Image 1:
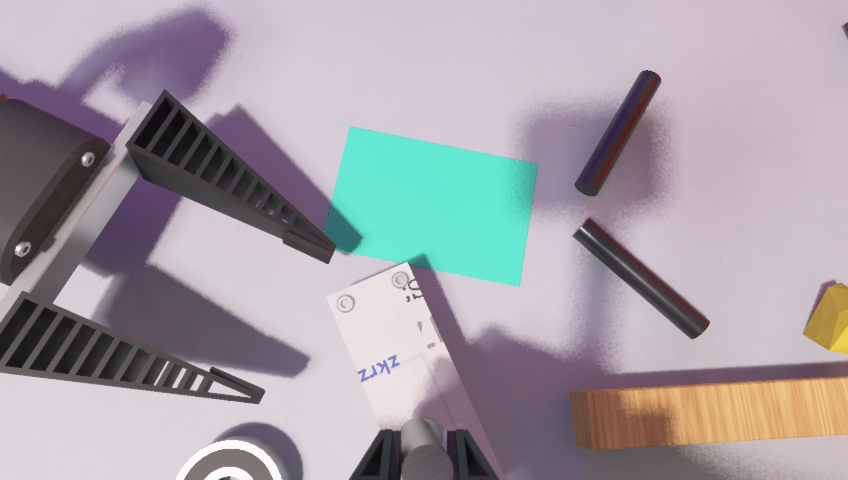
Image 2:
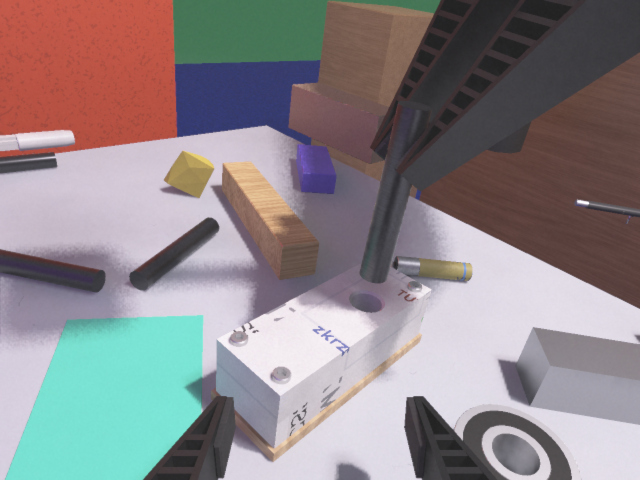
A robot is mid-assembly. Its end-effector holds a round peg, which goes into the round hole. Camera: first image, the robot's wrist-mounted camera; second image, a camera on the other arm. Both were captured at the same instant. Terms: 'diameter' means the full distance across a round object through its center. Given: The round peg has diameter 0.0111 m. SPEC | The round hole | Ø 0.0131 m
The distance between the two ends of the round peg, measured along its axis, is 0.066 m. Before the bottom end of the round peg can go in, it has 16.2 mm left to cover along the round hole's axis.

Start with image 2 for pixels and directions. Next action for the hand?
Shift the round peg 4.6 mm away from the viewer. Then slide it straight in.
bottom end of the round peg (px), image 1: (416,435)
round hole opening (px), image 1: (425,438)
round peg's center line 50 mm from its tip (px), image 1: (423,460)
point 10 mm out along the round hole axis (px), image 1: (427,441)
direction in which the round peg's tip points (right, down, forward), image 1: [-0.05, 0.22, 0.97]
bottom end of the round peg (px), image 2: (373,275)
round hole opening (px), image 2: (367,301)
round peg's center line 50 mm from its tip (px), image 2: (403,153)
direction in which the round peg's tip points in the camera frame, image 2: [-0.15, 0.86, 0.49]
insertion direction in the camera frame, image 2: [-0.12, 0.86, 0.50]
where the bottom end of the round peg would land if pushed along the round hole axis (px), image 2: (366,307)
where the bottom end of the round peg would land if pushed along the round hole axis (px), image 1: (414,431)
